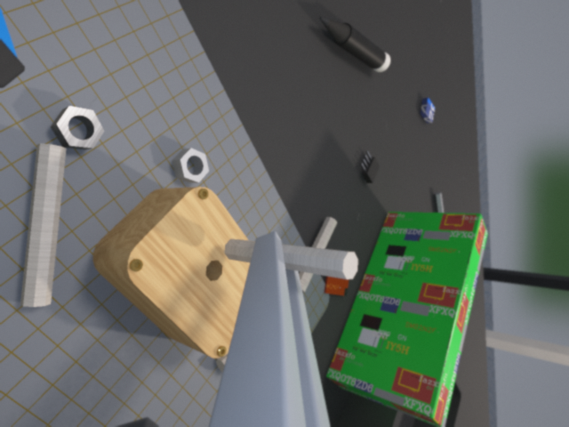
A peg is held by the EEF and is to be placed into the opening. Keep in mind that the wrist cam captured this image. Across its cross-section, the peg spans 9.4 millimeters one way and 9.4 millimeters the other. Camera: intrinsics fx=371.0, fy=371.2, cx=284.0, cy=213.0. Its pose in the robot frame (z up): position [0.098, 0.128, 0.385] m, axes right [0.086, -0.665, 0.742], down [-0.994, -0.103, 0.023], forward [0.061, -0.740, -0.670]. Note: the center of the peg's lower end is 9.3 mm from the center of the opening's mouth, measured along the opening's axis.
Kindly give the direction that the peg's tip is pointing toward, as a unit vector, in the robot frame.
[0.00, 0.00, -1.00]
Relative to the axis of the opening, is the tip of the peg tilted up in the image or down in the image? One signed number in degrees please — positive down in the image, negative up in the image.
0
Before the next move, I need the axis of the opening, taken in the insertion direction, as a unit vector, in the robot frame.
[0.00, 0.00, -1.00]
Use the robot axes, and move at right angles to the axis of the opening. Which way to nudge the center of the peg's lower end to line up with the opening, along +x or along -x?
-x
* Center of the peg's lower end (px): (232, 249)
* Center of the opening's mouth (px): (214, 270)
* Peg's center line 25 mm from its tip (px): (271, 254)
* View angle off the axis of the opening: 38°
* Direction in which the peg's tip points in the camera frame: [-0.74, -0.03, 0.67]
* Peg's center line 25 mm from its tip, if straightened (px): (271, 254)
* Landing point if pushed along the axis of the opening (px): (220, 247)
